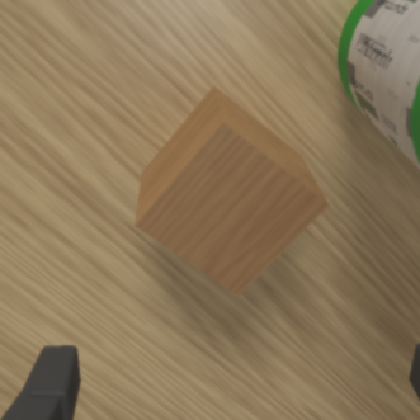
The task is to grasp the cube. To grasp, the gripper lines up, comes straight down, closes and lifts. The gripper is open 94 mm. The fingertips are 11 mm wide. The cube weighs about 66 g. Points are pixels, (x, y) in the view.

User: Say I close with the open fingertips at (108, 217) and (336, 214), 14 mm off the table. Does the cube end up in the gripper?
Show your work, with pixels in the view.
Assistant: Way in: clear.
The fingers overlap it by 34 mm from their tips.
They meet a corner or a slope.
That's too steep for friction to hold.
Answer: No
